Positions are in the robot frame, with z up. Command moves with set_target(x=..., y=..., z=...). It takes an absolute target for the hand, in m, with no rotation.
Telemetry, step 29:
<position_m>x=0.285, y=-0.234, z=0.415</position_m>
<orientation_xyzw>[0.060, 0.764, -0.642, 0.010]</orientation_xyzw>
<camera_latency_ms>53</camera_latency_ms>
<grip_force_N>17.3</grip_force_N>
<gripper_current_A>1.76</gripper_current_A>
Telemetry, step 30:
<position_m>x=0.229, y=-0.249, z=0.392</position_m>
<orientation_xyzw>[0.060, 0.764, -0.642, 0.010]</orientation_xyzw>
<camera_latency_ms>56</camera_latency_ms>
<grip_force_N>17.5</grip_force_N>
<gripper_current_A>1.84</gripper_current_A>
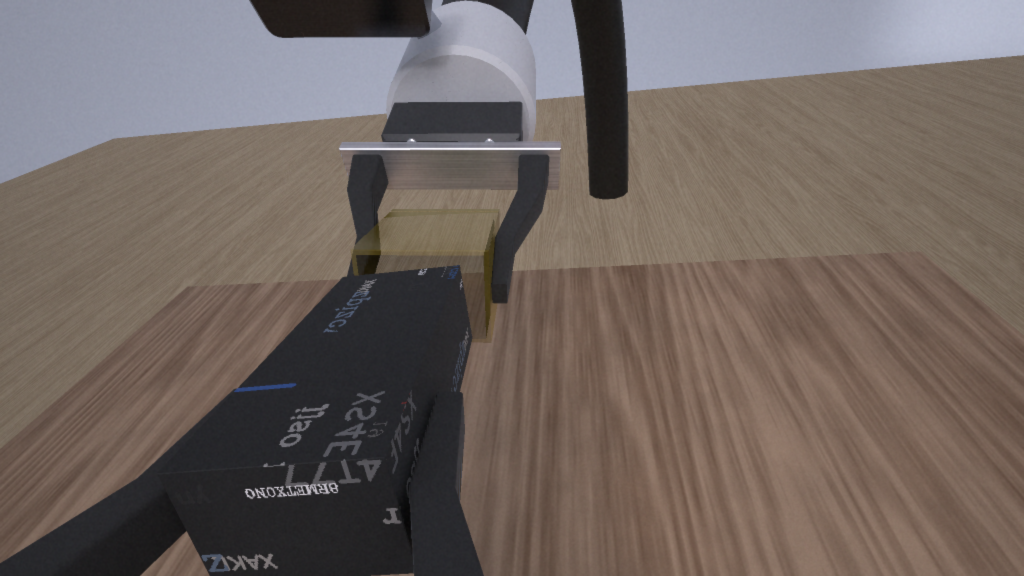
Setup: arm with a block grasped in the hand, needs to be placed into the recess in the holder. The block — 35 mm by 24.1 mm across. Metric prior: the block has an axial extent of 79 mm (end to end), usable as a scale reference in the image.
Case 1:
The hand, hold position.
set_target(x=0.229, y=-0.249, z=0.392)

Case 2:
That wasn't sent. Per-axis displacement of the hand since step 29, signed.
x=-0.056, y=-0.015, z=-0.023
